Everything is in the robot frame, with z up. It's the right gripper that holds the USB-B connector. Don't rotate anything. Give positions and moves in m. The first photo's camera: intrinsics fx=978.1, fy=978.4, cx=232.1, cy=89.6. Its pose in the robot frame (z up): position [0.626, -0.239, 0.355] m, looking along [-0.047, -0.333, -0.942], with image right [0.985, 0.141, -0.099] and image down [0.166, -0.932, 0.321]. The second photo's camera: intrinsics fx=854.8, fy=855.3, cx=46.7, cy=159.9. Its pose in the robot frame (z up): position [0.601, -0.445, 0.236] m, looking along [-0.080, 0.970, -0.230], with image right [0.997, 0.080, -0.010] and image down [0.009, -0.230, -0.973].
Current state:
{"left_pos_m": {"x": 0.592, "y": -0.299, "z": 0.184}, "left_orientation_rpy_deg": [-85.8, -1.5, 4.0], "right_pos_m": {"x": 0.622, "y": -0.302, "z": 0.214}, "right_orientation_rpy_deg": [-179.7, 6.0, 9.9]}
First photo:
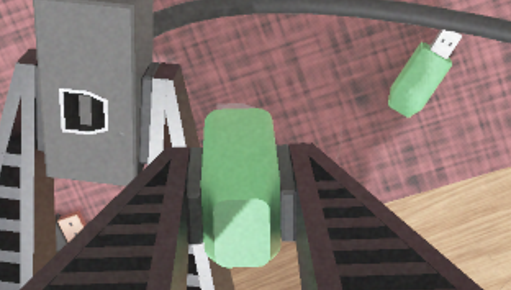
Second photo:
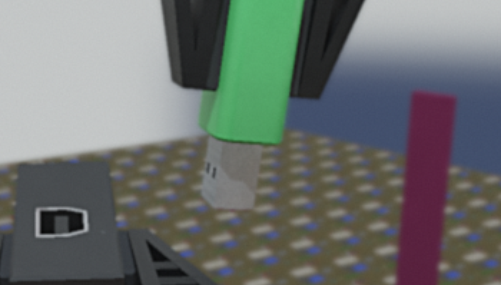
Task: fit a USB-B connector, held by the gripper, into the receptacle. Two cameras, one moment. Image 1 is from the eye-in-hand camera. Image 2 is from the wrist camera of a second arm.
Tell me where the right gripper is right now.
{"x": 0.622, "y": -0.302, "z": 0.214}

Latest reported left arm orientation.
[-85.8, -1.5, 4.0]

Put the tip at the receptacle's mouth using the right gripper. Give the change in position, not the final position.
{"x": -0.028, "y": -0.004, "z": -0.002}
